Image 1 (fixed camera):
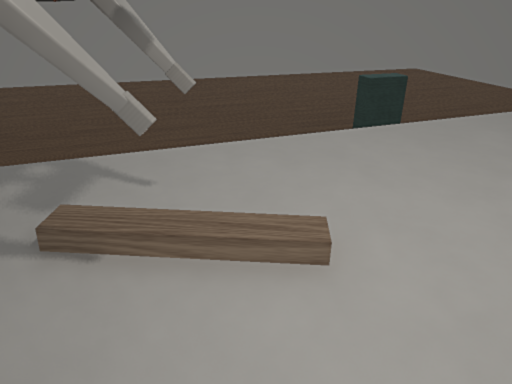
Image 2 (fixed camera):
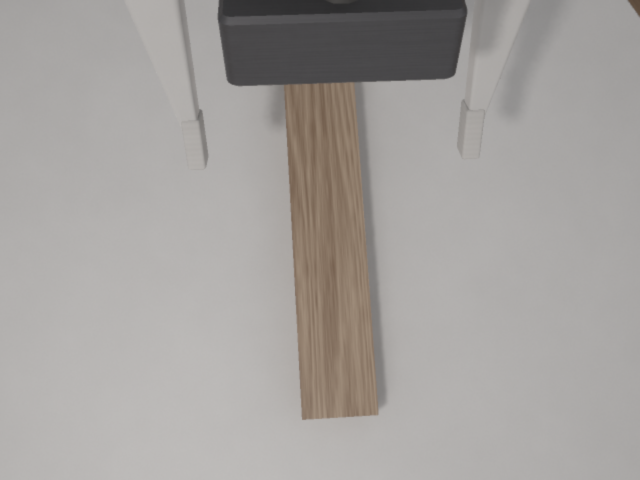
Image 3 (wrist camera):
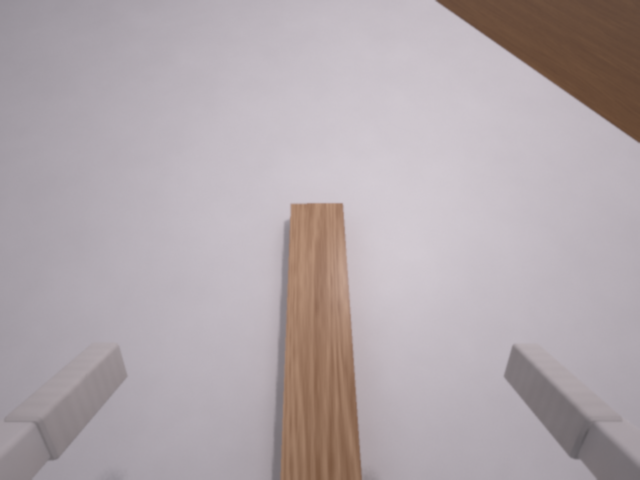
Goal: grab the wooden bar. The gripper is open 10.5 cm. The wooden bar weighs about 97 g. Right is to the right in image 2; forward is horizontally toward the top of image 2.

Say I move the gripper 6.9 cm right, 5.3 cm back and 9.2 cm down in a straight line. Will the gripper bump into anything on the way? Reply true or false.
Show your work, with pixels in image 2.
Path of the gripper's tip: (333, 157) to (458, 303)
Height above the table: 10.7 cm to 1.6 cm
After 11.8 cm, a finger hits the wooden bar at (340, 291).
Answer: true
